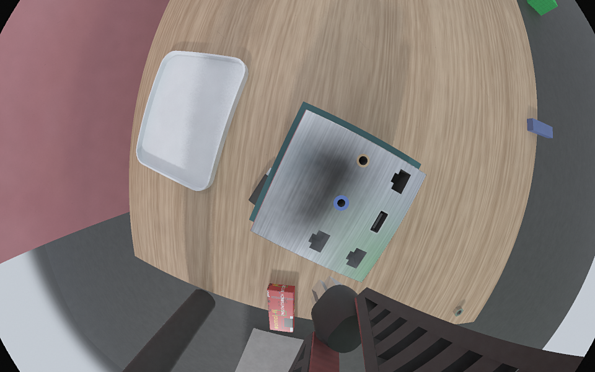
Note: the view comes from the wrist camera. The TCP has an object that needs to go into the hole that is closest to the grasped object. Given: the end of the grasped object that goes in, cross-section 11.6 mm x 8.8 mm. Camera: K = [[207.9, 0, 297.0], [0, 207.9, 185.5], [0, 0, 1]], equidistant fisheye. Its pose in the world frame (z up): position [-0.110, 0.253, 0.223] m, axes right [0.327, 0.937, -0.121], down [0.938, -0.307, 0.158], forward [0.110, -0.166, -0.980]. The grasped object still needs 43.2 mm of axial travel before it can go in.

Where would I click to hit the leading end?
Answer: [326, 291]

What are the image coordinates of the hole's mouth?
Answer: [319, 241]

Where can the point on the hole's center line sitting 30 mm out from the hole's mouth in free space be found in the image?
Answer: [318, 269]

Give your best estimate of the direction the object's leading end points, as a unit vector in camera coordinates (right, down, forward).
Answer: [-0.04, 0.14, 0.99]

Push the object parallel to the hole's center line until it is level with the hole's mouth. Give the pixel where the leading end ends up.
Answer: [326, 245]

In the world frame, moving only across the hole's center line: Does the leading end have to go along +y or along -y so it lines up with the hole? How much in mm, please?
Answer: -y, 3 mm

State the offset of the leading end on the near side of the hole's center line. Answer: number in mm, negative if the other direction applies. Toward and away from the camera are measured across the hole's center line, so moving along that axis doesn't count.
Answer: -2

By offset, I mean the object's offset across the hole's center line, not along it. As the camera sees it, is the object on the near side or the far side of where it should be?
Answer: the far side

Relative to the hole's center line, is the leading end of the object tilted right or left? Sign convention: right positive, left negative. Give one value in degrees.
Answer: -10

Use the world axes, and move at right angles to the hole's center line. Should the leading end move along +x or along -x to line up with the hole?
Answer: -x

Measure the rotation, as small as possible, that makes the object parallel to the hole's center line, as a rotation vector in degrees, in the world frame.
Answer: [15, 13, 0]

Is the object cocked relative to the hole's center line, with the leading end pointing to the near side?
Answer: No

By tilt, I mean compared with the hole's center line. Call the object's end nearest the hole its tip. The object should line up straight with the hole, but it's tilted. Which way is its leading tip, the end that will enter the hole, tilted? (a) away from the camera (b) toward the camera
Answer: a

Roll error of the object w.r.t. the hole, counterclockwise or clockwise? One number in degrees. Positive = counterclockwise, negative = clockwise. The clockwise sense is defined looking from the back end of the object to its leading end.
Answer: -10

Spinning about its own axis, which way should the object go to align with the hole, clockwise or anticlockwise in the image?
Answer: It should go anticlockwise.
